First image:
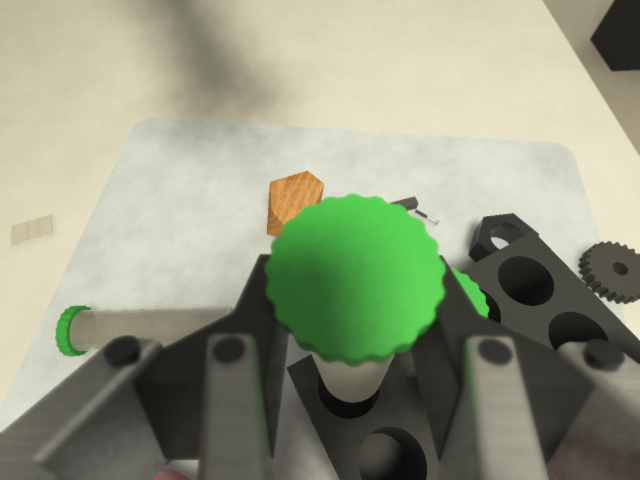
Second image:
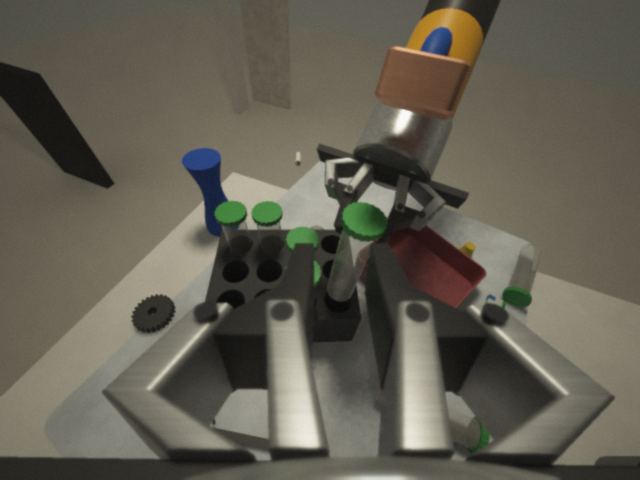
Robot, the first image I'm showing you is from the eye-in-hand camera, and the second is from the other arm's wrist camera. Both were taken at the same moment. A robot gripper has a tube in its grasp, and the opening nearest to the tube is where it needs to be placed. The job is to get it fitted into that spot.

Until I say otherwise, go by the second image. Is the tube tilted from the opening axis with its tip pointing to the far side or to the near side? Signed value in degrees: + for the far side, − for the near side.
-1
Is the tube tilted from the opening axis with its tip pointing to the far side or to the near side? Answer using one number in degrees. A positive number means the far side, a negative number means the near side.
-1
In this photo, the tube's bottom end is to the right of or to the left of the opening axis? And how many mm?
left, 1 mm
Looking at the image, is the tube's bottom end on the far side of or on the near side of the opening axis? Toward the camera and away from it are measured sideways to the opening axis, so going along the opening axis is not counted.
near side
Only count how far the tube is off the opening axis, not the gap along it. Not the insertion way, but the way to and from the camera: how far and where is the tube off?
2 mm too close to the camera
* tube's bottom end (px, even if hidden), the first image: (351, 369)
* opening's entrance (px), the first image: (348, 384)
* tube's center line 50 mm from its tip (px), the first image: (352, 338)
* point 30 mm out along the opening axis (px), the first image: (352, 371)
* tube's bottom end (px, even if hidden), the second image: (339, 289)
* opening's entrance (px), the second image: (337, 299)
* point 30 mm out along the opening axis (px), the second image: (341, 285)
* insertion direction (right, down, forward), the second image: [-0.06, 0.63, 0.77]
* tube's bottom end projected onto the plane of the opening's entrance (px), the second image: (337, 301)
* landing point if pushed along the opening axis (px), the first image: (348, 380)
